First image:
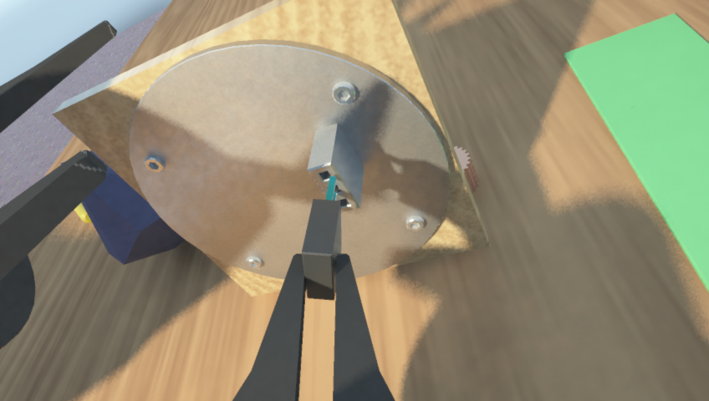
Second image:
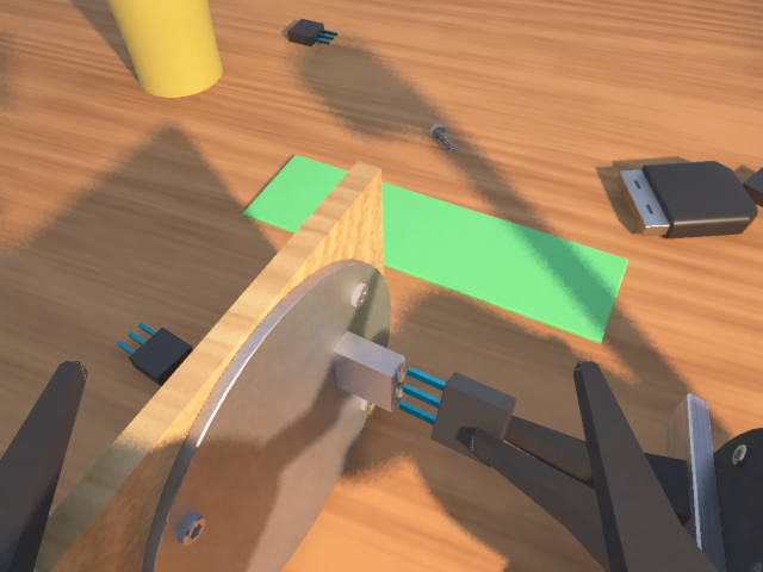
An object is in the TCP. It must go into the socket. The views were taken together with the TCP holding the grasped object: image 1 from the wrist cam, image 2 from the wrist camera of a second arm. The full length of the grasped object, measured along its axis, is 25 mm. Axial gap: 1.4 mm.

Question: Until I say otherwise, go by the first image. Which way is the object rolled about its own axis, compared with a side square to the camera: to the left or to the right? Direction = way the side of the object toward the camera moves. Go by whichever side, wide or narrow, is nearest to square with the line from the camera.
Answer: Left
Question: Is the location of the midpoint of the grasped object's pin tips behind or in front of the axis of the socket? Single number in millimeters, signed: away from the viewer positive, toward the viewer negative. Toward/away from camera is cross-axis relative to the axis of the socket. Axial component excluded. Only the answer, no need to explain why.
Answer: -0.1
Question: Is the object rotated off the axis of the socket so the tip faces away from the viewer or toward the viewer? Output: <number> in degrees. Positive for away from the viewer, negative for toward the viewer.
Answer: 1
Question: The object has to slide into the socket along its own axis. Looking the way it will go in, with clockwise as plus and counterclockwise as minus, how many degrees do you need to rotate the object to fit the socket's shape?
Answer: -25°
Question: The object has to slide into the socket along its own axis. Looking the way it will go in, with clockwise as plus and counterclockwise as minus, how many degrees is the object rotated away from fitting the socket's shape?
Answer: +25°
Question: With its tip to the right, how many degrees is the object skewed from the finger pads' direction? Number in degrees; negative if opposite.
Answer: 5
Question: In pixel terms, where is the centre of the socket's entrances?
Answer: (334, 190)
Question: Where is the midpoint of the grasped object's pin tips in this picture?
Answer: (333, 193)
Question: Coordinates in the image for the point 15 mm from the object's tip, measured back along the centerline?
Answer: (325, 240)
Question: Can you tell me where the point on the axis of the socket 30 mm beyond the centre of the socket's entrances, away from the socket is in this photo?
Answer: (319, 293)
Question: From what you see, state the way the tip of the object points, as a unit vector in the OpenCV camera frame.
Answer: [0.09, -0.70, 0.71]
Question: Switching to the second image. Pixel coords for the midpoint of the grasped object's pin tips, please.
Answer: (404, 388)
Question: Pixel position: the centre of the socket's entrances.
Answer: (398, 385)
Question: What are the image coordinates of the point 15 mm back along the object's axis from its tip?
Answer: (461, 414)
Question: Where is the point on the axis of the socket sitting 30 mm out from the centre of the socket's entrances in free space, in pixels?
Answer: (517, 440)
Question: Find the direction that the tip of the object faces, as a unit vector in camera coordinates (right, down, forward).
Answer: [-0.87, -0.35, 0.35]
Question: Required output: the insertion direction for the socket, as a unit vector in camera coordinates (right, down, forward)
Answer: [-0.87, -0.36, 0.33]
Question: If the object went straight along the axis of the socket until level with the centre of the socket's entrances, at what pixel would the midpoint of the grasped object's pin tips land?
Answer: (398, 385)
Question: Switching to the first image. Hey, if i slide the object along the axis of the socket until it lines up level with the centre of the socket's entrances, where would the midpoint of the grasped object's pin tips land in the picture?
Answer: (334, 189)
